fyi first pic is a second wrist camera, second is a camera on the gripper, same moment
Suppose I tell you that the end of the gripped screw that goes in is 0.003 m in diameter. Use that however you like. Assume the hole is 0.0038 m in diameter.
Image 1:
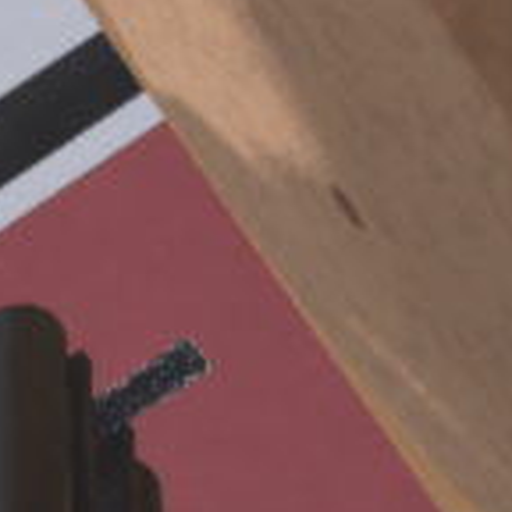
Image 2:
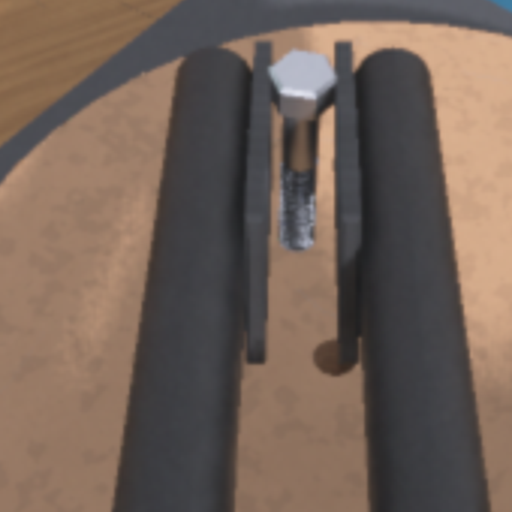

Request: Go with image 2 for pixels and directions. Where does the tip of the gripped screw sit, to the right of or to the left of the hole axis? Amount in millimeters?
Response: left, 3 mm

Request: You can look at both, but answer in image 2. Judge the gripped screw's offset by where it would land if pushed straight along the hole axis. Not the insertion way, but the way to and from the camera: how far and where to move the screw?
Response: 1 mm closer to the camera

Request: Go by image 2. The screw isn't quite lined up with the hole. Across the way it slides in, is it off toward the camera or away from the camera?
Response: away

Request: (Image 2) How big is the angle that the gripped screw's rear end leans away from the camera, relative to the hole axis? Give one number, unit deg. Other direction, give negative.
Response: 0
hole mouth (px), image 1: (347, 208)
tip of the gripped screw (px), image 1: (198, 352)
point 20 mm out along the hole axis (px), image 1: (107, 375)
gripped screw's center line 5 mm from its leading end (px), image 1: (138, 392)
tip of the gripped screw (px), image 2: (296, 239)
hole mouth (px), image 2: (335, 357)
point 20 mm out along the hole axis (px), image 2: (340, 202)
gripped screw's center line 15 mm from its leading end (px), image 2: (301, 112)
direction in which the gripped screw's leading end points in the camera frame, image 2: [-0.02, 0.75, 0.66]
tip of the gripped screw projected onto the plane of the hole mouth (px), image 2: (295, 342)
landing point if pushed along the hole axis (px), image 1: (359, 240)
